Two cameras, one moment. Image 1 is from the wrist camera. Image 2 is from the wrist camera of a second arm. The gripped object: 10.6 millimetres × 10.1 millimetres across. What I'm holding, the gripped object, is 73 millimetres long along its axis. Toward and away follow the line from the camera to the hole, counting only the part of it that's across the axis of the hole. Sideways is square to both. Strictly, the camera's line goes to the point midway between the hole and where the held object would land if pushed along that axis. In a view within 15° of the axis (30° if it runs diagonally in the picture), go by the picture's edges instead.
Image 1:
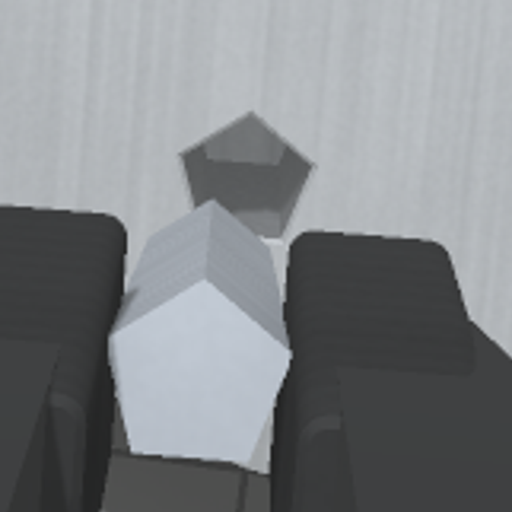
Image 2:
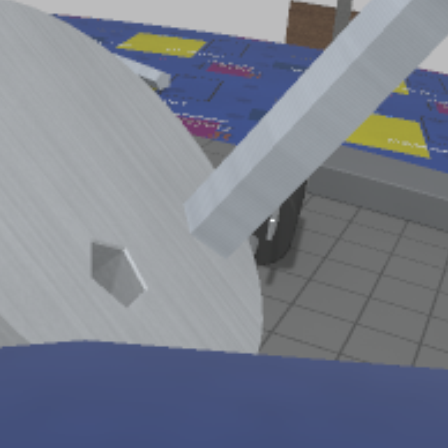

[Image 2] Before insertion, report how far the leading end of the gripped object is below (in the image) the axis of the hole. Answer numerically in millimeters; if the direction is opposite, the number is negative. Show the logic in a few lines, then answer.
Tip at (210, 230), hole at (117, 272)
Gap along the axis ≈ 19.7 mm
Pushed straight in, it lands at (120, 293)
Its miss has a component of 18.6 px toward the bottom of the picture
Scale that way ≈ 6.16 px/mm
Offset = 18.6 / 6.16 = 3.0 mm
So: 3.0

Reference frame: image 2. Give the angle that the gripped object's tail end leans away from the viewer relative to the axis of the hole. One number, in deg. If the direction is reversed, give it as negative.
-1

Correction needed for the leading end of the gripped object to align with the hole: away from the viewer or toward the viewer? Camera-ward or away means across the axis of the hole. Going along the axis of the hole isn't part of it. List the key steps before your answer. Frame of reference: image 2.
Image 2: tip at (210, 230), hole at (117, 272)
Image 1: tip at (207, 262), hole at (245, 182)
Let g be the gap along the axis, d the offset away from image 2's camera, and s the offset downward in image 2
s ≈ 3.0 mm
In image 2 it looks 14.9 mm out along the axis: 0.83 g + 0.55 d - 0.01 s = 14.9
In image 1 it looks -3.1 mm across the axis (right is positive): 0.99 d - 0.14 s = -3.1
Solving: g = 19.8 mm, d = -2.7 mm
So: away

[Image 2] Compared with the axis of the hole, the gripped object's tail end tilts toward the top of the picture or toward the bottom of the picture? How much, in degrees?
up, 10 deg

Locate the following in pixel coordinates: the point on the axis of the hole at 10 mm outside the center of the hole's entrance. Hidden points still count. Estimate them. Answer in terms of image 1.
(244, 207)

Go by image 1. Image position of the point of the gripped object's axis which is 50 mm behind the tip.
(201, 329)

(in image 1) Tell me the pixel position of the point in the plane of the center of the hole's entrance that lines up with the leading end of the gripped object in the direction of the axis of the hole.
(211, 208)

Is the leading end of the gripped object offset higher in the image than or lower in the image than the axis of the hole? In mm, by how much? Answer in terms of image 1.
lower, 2.5 mm

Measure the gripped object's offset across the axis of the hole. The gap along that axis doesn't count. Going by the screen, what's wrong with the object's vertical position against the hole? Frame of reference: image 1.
It's low
